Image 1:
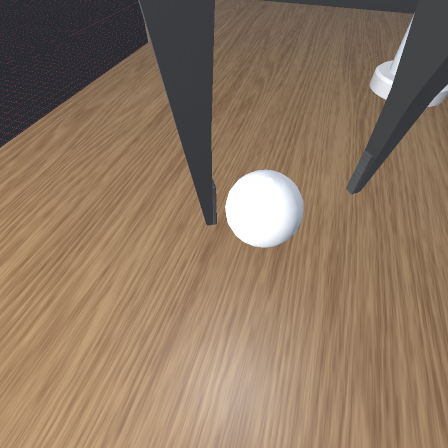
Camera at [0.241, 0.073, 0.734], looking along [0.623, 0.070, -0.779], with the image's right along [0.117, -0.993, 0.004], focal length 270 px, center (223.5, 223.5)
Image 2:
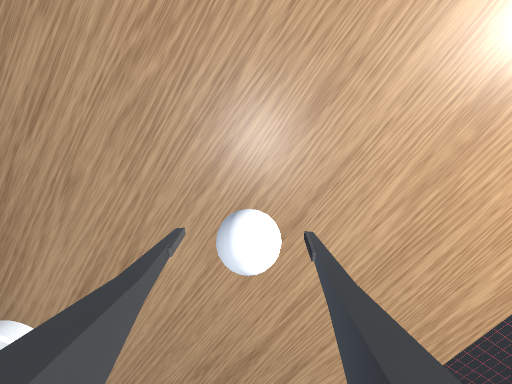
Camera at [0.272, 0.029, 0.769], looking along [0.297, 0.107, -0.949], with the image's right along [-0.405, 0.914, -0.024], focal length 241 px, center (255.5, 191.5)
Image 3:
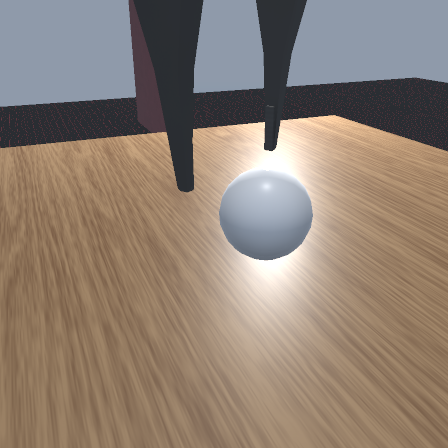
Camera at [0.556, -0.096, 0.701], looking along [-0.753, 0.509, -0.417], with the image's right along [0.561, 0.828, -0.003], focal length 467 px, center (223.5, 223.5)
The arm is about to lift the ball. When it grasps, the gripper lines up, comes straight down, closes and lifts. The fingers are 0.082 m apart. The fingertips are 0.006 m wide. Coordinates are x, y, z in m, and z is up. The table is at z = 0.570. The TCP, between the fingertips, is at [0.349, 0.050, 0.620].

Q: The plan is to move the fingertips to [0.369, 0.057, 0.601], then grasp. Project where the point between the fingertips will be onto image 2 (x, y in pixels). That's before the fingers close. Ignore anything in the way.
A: [244, 244]

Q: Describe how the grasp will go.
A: It's held firmly, and lifts cleanly.
